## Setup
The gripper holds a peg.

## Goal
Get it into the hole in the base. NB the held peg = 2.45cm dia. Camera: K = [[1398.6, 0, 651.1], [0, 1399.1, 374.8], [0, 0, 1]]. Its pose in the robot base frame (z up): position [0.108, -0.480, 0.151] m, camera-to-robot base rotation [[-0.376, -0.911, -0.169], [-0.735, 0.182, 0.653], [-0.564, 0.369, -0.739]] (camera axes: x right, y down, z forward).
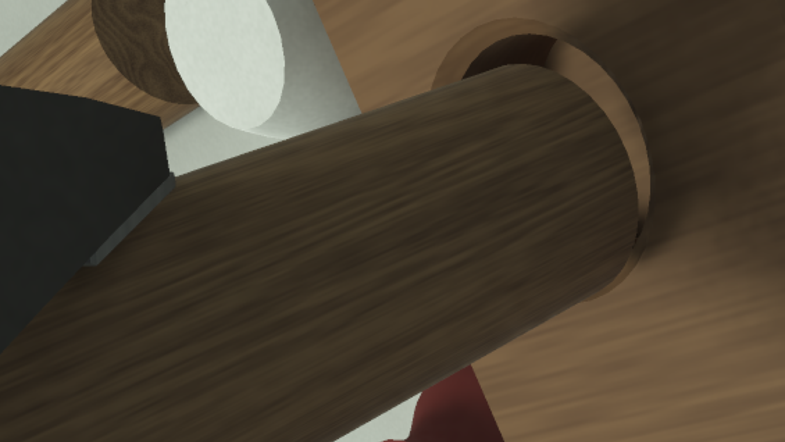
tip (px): (539, 185)
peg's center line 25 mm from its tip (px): (361, 265)
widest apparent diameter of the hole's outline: 258 px
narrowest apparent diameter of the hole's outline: 187 px
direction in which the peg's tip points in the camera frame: [0.56, -0.38, 0.73]
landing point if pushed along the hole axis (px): (580, 167)
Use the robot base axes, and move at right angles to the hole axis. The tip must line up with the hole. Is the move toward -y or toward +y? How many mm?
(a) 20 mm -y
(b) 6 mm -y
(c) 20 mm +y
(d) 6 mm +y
d
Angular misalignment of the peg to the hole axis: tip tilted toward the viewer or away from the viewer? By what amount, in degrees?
0°
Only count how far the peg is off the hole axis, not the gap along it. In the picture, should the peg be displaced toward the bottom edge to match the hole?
No
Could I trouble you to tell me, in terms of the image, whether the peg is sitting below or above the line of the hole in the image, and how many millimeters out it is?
Below, 2 mm
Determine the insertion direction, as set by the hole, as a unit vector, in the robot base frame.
[0.00, 0.00, -1.00]
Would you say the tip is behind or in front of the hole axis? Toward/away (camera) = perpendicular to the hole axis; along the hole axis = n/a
in front
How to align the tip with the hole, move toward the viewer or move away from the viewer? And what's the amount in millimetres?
6 mm away
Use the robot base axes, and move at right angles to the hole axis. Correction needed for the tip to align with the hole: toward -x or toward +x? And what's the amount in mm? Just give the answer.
2 mm +x
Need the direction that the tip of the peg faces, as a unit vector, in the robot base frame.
[0.01, -0.01, -1.00]
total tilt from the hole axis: 1°
